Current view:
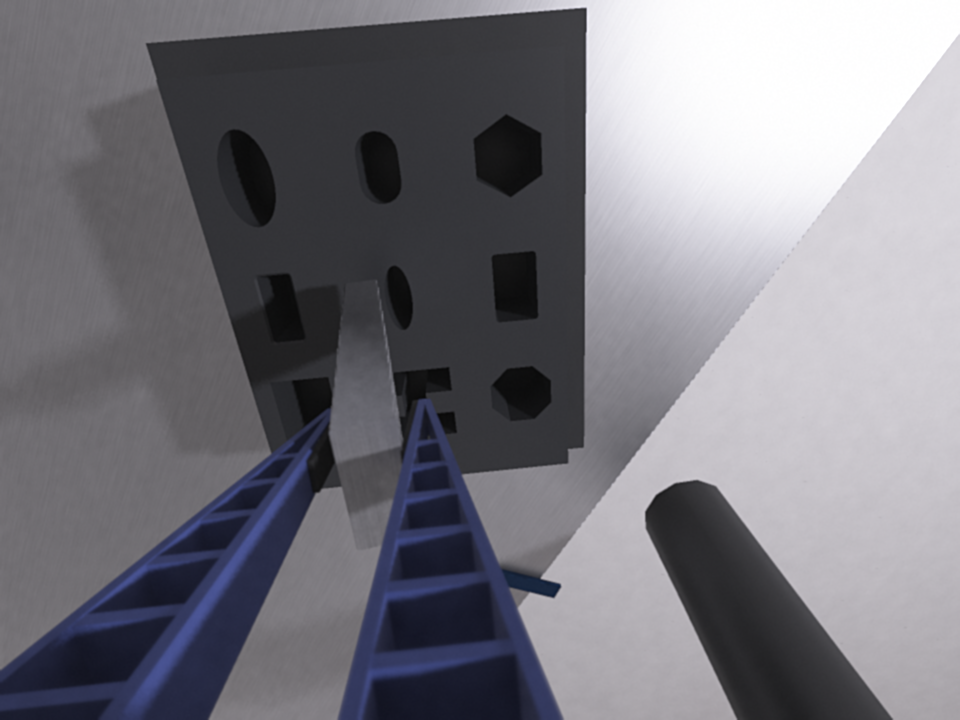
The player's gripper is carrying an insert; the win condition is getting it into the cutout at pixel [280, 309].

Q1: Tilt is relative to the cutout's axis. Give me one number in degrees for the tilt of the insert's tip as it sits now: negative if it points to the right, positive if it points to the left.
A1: +9.4°
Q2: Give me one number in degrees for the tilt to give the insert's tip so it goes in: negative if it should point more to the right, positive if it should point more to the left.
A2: -9.4°
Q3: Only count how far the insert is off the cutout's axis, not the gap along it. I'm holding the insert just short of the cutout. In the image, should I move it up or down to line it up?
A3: down
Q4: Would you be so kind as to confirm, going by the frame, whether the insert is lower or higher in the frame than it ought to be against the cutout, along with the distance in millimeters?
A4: Higher, 3.3 mm
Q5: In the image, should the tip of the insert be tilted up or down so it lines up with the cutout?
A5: up
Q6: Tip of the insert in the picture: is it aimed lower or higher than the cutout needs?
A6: lower
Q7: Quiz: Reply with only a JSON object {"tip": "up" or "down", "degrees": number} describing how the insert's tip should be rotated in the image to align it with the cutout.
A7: {"tip": "up", "degrees": 1.9}
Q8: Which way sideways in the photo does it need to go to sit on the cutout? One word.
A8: left
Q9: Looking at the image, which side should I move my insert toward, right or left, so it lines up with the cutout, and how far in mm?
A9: Left, 40.8 mm
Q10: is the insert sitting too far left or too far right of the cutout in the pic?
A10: too far right
